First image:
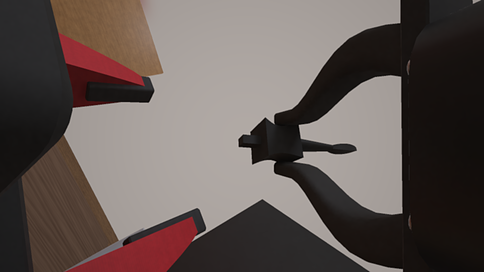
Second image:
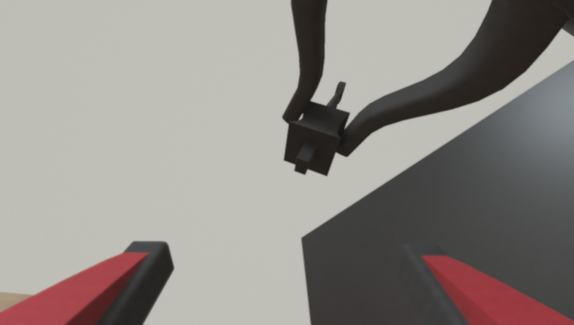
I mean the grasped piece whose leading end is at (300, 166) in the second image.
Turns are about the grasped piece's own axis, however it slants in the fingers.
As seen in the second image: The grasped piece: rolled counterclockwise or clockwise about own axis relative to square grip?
Counterclockwise
